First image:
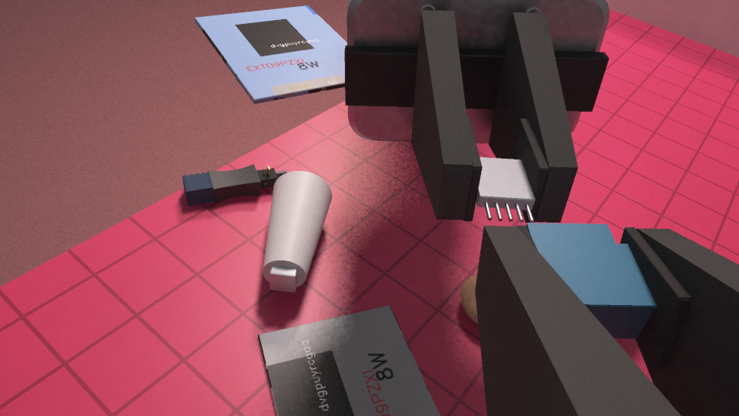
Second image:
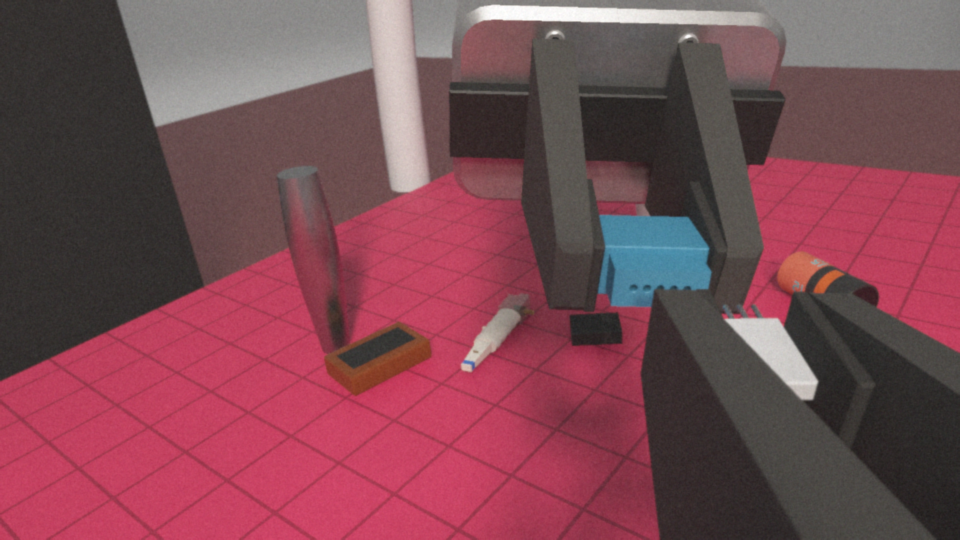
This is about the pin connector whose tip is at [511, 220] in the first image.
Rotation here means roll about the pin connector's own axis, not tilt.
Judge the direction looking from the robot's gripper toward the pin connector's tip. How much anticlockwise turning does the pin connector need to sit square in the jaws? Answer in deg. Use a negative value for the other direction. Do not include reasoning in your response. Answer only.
-3
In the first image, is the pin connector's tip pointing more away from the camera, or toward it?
Toward
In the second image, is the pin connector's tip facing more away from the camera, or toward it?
Away
